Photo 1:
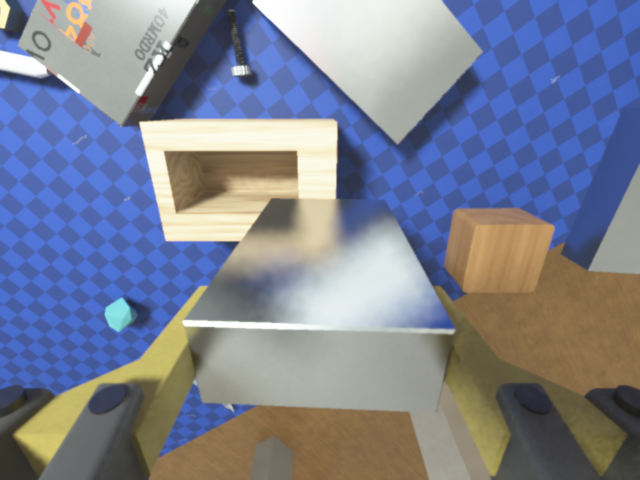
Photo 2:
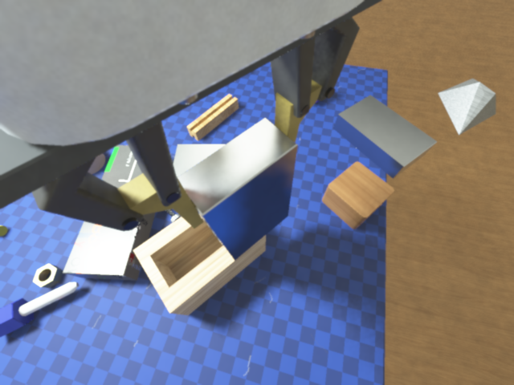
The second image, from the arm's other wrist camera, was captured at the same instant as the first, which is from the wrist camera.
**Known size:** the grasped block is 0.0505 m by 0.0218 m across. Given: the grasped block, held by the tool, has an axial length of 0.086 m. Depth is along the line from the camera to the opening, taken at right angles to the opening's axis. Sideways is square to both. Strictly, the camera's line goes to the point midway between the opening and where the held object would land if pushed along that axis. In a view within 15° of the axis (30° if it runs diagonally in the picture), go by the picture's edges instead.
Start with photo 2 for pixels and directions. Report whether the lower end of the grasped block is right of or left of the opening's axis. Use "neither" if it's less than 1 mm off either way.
right
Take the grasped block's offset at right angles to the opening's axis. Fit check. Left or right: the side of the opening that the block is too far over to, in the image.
Right
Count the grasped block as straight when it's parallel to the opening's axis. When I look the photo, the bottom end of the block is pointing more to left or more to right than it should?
right
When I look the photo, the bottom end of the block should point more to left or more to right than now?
left
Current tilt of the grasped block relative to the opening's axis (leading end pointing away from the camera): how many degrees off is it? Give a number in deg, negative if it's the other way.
1
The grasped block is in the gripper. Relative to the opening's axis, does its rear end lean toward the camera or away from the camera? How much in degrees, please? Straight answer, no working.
1° toward
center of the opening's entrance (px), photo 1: [234, 183]
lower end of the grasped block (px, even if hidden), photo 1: [327, 221]
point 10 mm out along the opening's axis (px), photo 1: [227, 188]
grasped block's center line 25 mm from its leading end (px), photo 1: [325, 243]
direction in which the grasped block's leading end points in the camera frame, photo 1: [0.05, -0.40, 0.92]
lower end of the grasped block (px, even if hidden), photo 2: [252, 227]
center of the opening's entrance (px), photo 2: [193, 245]
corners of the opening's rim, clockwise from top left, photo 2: [149, 255], [214, 208], [236, 235], [169, 287]
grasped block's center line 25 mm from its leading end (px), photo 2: [249, 214]
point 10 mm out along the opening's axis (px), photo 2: [190, 241]
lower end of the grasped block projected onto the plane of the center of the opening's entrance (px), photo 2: [252, 227]
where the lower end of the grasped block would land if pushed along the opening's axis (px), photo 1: [327, 220]
